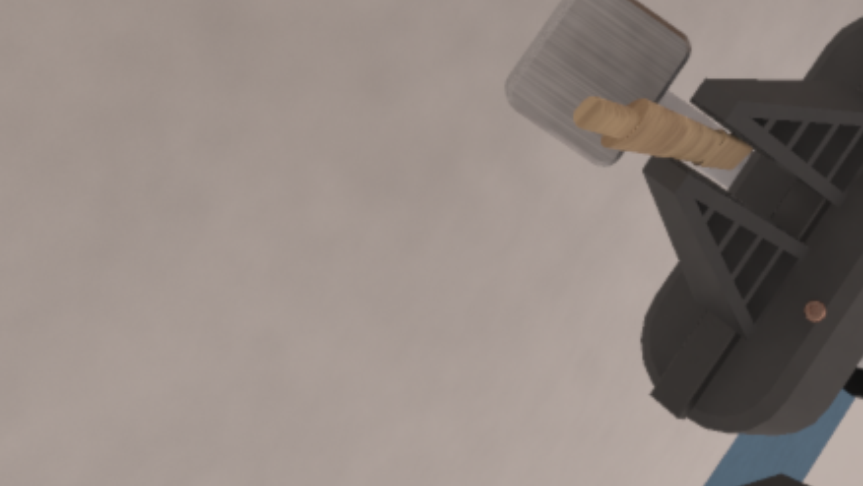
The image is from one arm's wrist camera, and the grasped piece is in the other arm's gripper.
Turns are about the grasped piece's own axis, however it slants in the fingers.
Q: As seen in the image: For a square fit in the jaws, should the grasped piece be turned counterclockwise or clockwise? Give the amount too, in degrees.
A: counterclockwise, 14°

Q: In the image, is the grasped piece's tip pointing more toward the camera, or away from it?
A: toward

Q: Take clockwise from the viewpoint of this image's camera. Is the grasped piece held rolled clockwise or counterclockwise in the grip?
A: clockwise

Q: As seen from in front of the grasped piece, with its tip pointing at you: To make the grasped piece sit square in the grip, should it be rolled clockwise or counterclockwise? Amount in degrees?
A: counterclockwise, 14°

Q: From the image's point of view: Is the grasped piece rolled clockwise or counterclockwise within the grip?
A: clockwise
